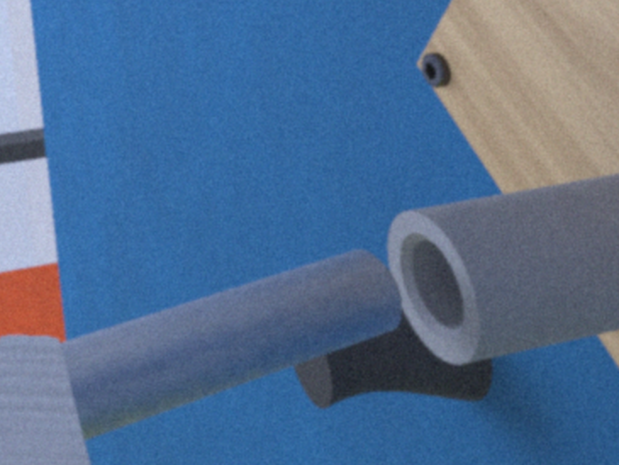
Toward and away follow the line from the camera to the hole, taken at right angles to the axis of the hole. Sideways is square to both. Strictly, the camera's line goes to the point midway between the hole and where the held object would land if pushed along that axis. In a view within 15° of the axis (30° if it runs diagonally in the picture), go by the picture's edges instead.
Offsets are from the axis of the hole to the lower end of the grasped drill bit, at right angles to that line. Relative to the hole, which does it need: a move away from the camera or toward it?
toward
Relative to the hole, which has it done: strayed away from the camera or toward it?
away
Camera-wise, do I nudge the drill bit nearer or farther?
nearer
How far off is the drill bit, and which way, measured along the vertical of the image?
0.9 mm toward the top
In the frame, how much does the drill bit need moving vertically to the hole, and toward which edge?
0.9 mm, toward the bottom edge
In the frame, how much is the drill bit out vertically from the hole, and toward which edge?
0.9 mm, toward the top edge
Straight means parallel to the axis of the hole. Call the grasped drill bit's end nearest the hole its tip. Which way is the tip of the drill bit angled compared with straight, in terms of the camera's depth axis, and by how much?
Away from the camera, 8°
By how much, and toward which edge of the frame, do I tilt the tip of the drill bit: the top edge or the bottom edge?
6° toward the bottom edge
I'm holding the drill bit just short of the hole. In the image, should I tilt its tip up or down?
Down
